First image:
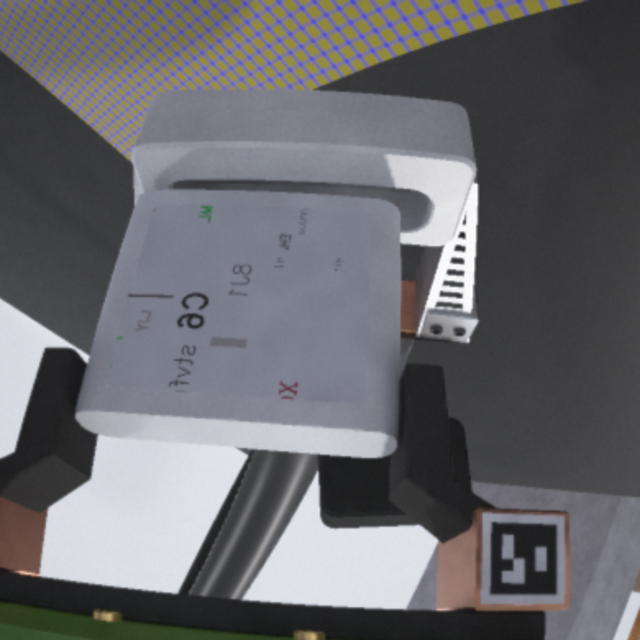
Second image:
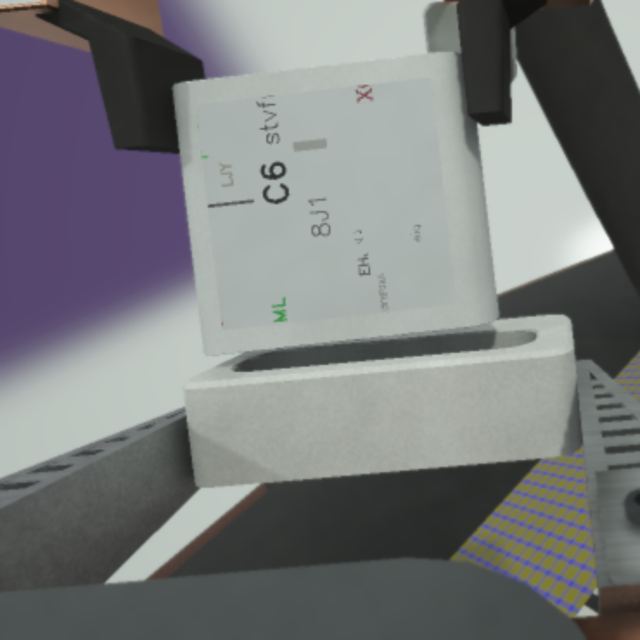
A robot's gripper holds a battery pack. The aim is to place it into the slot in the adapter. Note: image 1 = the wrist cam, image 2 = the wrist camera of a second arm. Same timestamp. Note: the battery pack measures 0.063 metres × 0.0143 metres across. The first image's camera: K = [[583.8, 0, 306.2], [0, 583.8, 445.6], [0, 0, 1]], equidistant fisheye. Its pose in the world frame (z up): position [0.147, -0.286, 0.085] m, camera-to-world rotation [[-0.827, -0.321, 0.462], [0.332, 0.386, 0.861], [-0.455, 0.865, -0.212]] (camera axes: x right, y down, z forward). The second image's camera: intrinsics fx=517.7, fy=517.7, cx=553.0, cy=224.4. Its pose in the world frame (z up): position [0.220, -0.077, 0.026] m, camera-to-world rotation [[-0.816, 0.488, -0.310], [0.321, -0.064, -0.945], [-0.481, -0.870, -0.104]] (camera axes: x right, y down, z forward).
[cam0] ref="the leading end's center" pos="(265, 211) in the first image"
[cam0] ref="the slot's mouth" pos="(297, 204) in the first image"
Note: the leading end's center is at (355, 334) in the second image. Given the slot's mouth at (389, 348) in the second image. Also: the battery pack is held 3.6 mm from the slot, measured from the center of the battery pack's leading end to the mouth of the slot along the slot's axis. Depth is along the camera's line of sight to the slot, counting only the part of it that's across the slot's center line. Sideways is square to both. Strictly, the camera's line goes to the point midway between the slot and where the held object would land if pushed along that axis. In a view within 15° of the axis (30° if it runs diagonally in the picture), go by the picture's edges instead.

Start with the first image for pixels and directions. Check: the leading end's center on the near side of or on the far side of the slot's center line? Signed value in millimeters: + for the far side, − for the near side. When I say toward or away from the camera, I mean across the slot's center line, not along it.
0
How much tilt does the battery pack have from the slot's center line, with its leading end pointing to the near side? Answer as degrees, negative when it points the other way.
-2
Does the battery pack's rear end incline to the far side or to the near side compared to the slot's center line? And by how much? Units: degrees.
near side, 2°
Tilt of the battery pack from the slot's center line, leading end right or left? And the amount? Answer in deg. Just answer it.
right, 1°
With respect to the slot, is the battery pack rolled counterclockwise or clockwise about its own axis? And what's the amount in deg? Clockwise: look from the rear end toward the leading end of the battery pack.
0°
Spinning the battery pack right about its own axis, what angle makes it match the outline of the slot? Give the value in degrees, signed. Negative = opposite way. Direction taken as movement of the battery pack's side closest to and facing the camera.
0
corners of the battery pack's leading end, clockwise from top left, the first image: (131, 189), (403, 200), (395, 240), (144, 228)
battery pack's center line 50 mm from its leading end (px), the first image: (235, 402)
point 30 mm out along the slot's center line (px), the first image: (287, 308)
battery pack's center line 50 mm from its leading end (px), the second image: (329, 106)
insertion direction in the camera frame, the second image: [0.09, 0.99, 0.04]
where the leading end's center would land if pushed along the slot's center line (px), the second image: (357, 350)
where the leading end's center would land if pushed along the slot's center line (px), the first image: (267, 200)
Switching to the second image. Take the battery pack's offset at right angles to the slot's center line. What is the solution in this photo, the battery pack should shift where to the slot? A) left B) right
B
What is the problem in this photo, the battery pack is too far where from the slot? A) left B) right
A
